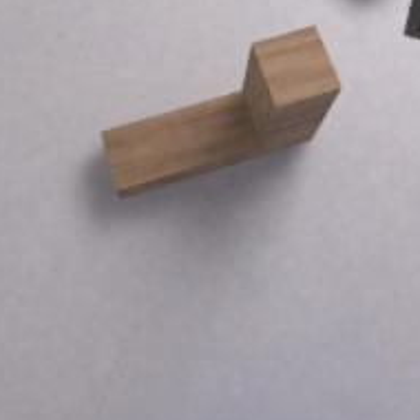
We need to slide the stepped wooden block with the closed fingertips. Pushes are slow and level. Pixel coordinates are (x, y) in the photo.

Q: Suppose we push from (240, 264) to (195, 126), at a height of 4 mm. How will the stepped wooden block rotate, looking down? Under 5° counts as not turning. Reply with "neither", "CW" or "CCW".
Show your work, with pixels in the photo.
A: In the photo, it goes mostly up.
The center of mass is at (242, 116). Projected to the push's height, it's at (239, 129).
The push's line passes left of the center of mass.
Pushing up, left of the center of mass, turns it clockwise.
Answer: CW
